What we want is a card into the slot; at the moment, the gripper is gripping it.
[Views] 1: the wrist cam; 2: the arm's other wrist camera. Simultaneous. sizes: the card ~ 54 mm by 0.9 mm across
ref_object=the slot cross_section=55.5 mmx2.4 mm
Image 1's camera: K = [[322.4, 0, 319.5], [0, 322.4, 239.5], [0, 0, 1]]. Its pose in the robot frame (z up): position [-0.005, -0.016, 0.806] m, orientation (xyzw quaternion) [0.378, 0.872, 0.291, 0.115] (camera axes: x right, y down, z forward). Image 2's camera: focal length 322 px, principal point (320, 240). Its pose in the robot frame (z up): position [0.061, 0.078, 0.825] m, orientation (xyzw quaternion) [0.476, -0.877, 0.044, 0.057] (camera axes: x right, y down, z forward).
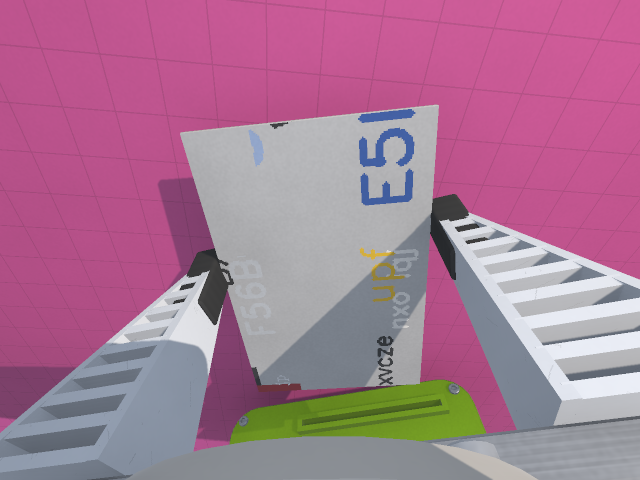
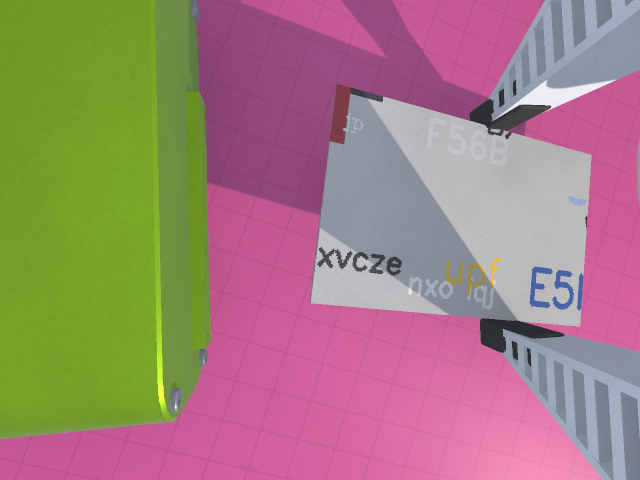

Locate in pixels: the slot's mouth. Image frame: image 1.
(369, 412)
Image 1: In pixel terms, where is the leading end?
(337, 387)
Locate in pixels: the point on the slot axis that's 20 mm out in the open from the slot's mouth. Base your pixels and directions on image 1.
(359, 386)
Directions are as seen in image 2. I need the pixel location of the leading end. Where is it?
(323, 191)
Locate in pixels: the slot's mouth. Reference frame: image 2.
(205, 220)
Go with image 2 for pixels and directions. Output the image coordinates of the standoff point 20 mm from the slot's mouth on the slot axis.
(288, 219)
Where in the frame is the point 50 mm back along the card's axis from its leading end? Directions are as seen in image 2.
(491, 222)
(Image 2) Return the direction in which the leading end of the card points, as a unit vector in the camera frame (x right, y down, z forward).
[-0.95, -0.14, -0.26]
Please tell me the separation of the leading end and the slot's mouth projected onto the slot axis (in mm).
28 mm
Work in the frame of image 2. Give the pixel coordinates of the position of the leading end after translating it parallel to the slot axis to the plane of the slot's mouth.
(201, 191)
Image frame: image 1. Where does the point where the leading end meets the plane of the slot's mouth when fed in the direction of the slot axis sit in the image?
(354, 424)
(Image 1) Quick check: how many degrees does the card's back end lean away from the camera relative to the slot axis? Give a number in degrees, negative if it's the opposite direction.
4.7
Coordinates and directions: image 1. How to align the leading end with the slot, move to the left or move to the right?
right
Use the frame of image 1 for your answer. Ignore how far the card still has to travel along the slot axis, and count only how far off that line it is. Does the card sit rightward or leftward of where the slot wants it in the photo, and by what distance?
Leftward, 7 mm
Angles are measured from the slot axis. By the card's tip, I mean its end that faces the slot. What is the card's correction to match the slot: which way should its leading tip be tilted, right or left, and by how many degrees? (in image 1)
Right, 10.9 degrees
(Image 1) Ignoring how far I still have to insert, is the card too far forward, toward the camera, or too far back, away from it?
It's too far forward.
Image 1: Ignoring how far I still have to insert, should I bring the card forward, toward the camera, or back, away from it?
I should bring it back.
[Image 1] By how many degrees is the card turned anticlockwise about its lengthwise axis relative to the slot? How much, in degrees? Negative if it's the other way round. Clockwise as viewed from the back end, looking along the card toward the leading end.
-0.9
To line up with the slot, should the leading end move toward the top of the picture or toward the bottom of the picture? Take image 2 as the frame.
down
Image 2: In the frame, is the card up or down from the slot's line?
It's up from the line in the frame.
